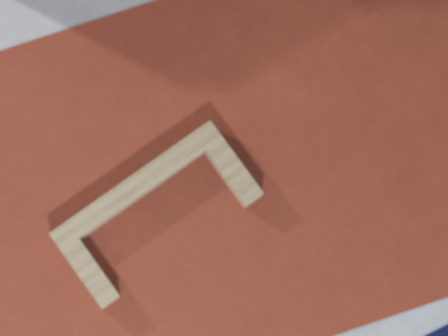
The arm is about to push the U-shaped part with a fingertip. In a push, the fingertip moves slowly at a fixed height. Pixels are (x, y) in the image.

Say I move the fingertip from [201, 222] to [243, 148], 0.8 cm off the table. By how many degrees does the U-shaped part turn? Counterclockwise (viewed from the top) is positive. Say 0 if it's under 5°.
13
